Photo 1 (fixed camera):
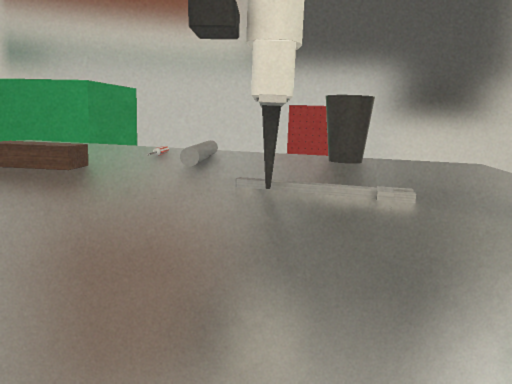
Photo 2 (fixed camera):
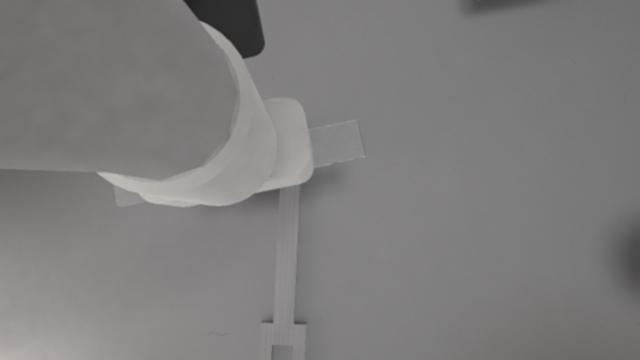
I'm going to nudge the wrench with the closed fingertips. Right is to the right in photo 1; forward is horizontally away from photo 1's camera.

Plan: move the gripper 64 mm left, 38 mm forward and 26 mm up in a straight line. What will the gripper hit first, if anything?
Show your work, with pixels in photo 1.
Path of the gripper's tip: (267, 188) to (205, 154)
Height above the table: 4 mm to 31 mm
Nothing is in the way.
Answer: Nothing
